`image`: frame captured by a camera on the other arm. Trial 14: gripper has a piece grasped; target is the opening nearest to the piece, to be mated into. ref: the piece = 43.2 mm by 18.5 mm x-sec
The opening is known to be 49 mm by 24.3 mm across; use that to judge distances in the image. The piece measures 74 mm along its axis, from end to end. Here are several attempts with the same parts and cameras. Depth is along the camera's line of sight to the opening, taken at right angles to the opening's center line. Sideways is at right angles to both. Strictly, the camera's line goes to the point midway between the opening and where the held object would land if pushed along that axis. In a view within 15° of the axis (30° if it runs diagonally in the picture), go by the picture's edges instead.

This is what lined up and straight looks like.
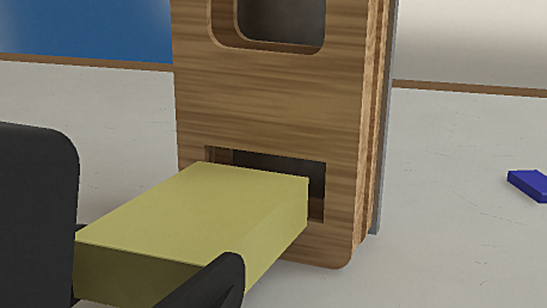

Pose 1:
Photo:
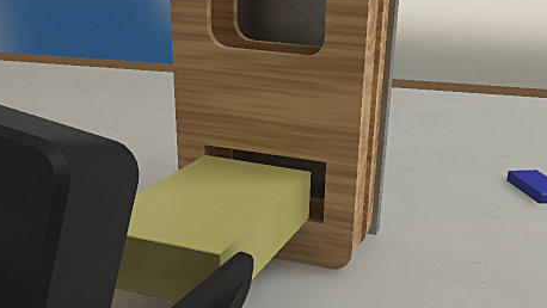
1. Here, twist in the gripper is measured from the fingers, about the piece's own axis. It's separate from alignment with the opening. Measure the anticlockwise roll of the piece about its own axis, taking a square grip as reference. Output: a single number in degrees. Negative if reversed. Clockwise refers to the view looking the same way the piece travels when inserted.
8
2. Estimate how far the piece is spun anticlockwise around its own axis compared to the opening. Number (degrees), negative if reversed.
-1
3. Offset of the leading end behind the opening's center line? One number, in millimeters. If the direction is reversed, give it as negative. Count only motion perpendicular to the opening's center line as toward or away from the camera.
3
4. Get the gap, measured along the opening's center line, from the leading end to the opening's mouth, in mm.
0

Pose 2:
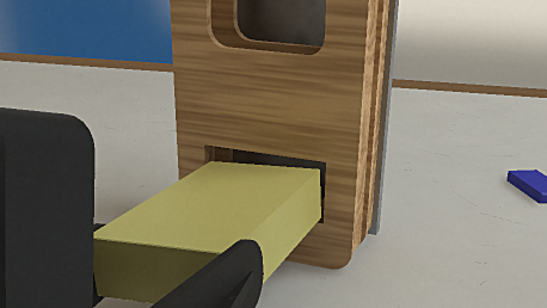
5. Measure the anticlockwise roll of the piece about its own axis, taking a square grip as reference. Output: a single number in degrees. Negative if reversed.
0
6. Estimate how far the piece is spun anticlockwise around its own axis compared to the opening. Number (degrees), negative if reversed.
4
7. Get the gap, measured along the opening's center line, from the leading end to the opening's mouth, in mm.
5

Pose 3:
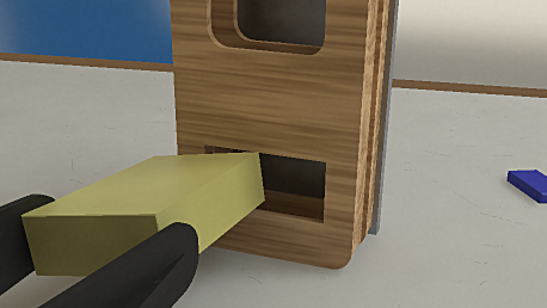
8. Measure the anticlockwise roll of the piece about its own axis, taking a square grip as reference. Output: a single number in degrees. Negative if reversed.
10
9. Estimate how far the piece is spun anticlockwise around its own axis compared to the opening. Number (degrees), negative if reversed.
9
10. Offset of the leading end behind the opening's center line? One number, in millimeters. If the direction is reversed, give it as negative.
15
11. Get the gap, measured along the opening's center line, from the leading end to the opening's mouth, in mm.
5
